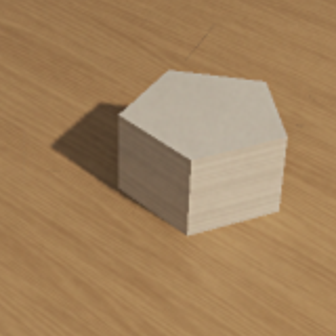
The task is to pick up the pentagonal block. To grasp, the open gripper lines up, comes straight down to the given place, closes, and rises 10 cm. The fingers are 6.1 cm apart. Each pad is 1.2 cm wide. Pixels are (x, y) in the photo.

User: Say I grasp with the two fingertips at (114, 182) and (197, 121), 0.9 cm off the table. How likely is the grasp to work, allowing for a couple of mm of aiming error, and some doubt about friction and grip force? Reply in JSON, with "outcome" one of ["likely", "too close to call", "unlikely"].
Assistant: {"outcome": "likely"}
